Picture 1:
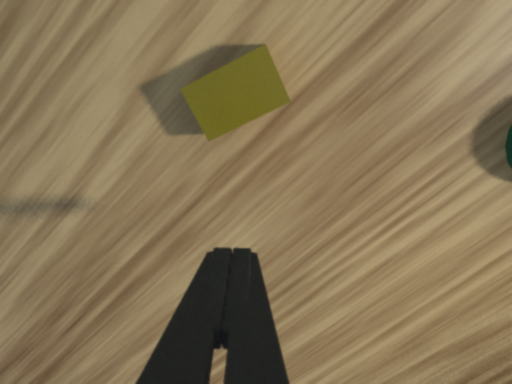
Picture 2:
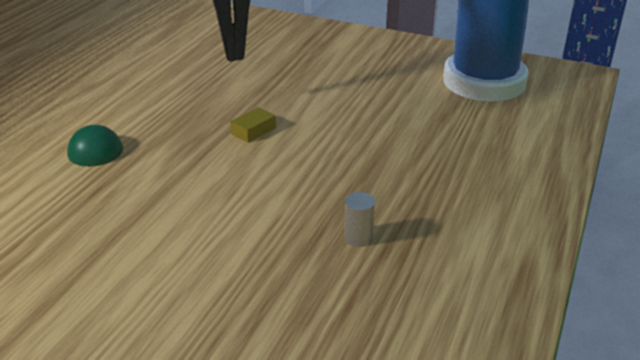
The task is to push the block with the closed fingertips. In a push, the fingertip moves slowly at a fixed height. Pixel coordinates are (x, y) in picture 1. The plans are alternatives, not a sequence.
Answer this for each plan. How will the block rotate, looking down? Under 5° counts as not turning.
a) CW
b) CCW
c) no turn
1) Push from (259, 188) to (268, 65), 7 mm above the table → b
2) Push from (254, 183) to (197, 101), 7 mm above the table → a
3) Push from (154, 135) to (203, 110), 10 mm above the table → c
